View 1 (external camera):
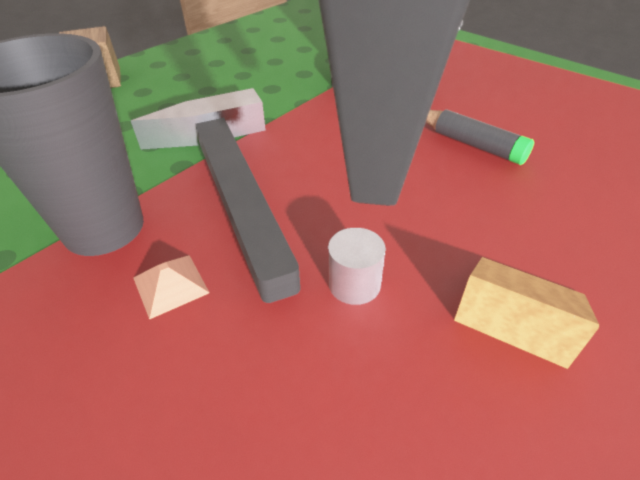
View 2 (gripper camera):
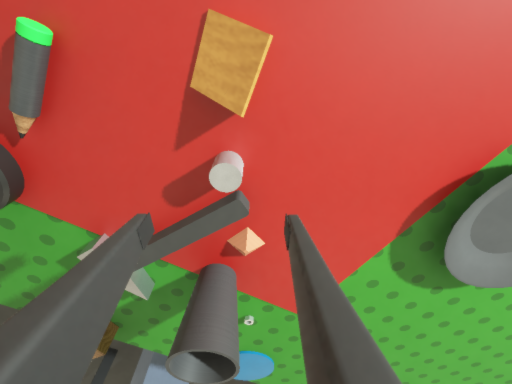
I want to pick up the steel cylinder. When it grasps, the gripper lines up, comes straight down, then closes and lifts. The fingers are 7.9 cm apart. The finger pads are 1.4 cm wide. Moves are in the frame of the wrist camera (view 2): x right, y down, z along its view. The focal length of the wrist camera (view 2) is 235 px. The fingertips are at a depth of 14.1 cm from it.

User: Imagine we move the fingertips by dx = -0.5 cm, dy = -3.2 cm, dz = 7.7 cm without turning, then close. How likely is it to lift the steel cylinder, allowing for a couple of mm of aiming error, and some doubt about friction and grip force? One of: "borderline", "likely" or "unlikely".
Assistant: likely

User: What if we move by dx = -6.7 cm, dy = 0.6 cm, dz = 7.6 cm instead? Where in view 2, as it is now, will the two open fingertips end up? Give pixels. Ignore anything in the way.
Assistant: (116, 218) and (202, 218)

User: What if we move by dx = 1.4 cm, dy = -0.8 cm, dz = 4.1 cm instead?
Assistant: (194, 205) and (296, 205)

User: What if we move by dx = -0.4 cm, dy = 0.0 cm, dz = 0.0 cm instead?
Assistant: (145, 221) and (277, 222)

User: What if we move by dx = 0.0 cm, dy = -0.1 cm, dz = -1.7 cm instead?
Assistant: (138, 223) and (288, 224)

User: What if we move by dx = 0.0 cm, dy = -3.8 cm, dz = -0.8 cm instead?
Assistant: (146, 155) and (286, 157)

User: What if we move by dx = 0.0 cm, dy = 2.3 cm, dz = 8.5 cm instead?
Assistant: (191, 234) and (273, 235)

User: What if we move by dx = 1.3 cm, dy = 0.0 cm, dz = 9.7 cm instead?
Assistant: (208, 209) and (286, 210)
